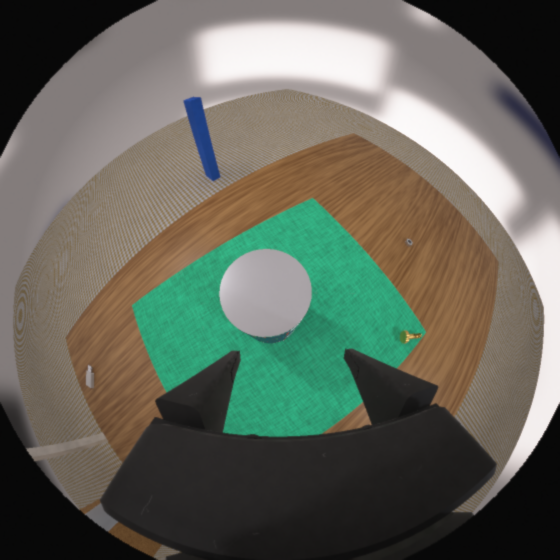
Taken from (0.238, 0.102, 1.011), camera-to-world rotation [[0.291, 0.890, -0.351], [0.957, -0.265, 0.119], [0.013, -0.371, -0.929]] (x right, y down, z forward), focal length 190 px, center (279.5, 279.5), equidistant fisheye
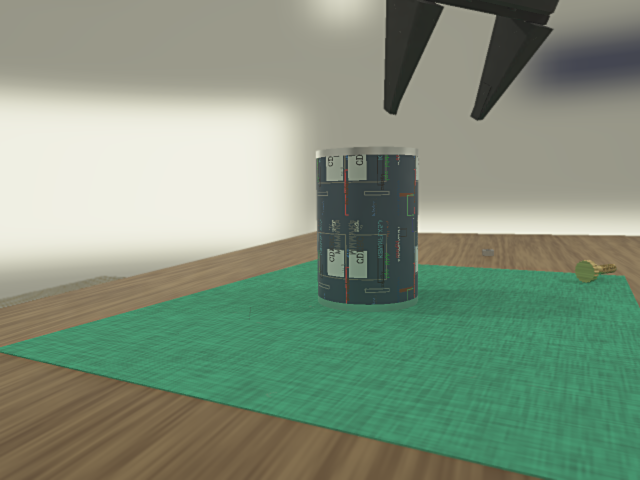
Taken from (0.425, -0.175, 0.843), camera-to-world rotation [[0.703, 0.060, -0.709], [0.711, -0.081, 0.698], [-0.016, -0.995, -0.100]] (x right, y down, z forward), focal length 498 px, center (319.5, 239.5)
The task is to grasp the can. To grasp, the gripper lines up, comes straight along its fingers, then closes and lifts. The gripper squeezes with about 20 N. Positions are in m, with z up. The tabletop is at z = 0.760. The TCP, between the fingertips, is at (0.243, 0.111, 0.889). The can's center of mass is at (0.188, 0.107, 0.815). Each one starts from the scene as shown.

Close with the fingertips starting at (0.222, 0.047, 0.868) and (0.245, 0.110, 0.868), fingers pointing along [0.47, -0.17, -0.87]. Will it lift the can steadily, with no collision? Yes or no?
No

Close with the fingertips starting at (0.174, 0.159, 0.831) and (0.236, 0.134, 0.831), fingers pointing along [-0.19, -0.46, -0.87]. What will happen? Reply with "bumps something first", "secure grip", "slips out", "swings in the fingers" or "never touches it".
never touches it

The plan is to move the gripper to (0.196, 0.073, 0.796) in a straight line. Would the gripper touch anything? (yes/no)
yes

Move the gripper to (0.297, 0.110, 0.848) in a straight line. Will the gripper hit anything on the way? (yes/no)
no

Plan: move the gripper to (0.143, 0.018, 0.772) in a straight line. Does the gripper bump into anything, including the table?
Yes
